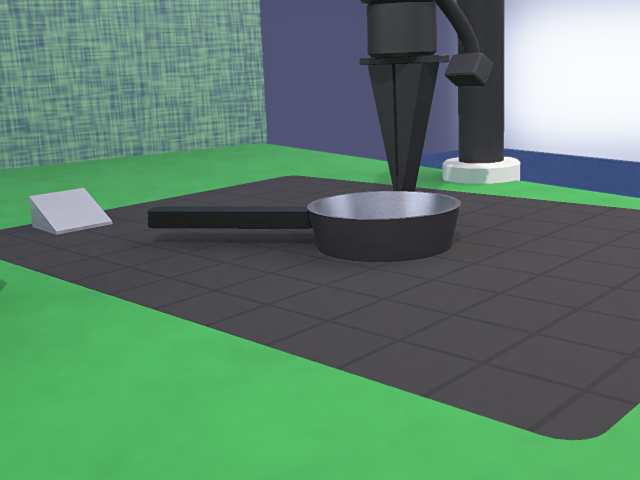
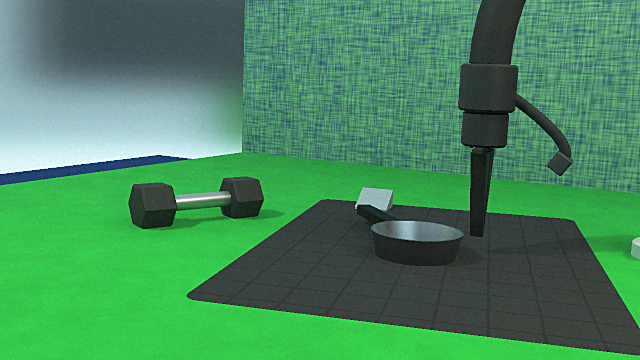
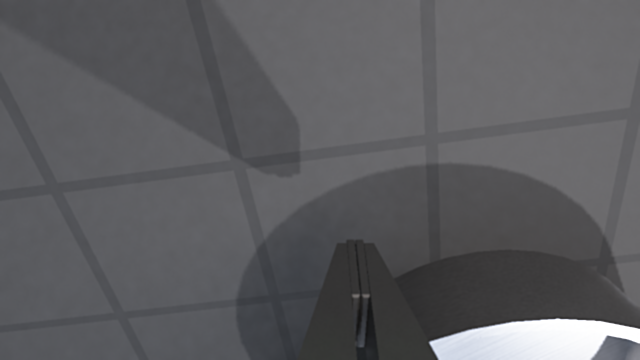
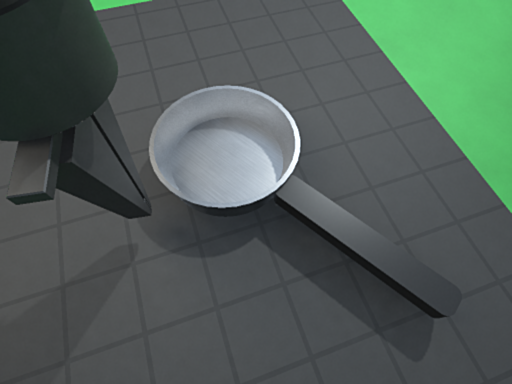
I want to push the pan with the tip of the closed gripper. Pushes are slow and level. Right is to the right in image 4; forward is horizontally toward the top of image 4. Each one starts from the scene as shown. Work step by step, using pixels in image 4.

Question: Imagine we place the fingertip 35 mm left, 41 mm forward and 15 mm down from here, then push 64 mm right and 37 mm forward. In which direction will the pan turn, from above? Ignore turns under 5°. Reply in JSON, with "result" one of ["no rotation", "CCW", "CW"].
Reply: Center of mass: (239, 164)
Path: (111, 174) to (192, 139)
Looking along the push, its line passes 45 mm left of the center of mass.
Pushing on the left turns it clockwise.
Answer: {"result": "CW"}

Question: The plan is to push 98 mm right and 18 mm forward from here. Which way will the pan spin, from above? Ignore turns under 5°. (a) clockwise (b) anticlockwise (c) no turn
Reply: Center of mass: (239, 164)
Path: (140, 212) to (274, 191)
Looking along the push, its line passes 37 mm right of the center of mass.
Pushing on the right turns it counterclockwise.
Answer: b

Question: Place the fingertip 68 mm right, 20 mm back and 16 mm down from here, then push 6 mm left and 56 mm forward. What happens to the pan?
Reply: Center of mass: (239, 164)
Path: (234, 246) to (229, 180)
Looking along the push, its line passes 10 mm left of the center of mass.
Pushing on the left turns it clockwise.
Answer: It slides, and turns clockwise by about 10° (seen from above).

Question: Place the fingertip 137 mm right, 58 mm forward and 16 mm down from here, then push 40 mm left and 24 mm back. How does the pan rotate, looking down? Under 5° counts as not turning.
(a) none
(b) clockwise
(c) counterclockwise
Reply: Center of mass: (239, 164)
Path: (316, 160) to (271, 184)
Looking along the push, its line passes 28 mm left of the center of mass.
Pushing on the left turns it clockwise.
Answer: b

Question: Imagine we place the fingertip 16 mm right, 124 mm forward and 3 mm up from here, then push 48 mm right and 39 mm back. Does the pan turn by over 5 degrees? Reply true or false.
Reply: Center of mass: (239, 164)
Path: (180, 85) to (231, 119)
Looking along the push, its line passes 22 mm left of the center of mass.
Pushing on the left turns it clockwise.
Answer: true

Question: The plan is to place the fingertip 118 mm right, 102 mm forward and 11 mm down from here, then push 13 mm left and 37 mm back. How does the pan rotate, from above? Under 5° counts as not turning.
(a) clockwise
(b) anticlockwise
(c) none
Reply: Center of mass: (239, 164)
Path: (293, 116) to (280, 149)
Looking along the push, its line passes 27 mm left of the center of mass.
Pushing on the left turns it clockwise.
Answer: a
